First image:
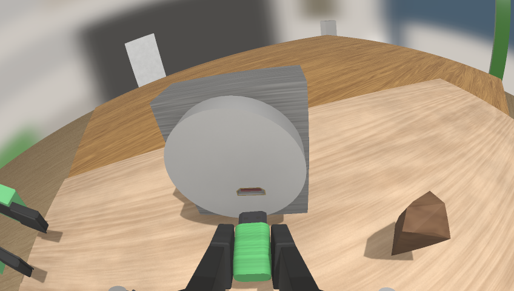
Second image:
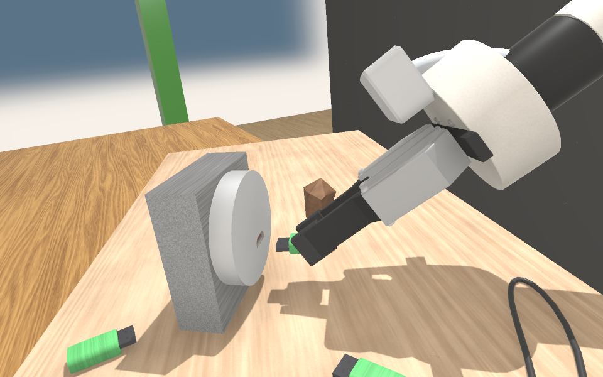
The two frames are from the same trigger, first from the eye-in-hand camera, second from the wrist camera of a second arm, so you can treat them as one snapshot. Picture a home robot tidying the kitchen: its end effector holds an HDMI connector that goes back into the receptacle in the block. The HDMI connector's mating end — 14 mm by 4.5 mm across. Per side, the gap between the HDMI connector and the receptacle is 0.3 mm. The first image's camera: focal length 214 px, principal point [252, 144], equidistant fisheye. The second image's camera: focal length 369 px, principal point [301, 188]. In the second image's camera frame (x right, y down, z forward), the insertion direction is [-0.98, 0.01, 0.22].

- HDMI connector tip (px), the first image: [252, 213]
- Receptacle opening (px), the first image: [250, 191]
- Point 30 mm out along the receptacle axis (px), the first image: [243, 240]
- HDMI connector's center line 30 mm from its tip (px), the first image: [252, 267]
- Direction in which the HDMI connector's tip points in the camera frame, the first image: [0.01, -0.57, 0.82]
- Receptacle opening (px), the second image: [260, 238]
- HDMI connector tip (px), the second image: [277, 243]
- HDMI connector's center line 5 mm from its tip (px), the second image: [284, 243]
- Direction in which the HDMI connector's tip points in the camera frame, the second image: [-0.99, 0.04, 0.13]
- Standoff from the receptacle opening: 11.3 mm
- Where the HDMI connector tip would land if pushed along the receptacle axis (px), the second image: [261, 243]
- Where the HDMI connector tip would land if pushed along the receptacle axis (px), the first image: [254, 197]

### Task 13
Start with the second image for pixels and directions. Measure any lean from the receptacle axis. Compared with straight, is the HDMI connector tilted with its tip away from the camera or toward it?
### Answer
It's tilted with its tip toward the camera.

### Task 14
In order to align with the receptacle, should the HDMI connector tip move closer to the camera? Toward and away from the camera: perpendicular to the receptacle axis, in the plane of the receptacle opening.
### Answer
Yes

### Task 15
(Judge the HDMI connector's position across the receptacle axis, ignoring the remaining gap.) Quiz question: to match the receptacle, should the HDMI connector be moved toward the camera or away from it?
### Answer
Toward it

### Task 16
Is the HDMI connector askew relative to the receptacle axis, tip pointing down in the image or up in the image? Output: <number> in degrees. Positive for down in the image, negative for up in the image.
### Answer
3

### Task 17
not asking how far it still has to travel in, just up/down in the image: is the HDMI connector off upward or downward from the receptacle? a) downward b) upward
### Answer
a

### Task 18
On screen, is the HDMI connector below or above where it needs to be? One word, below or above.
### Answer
below
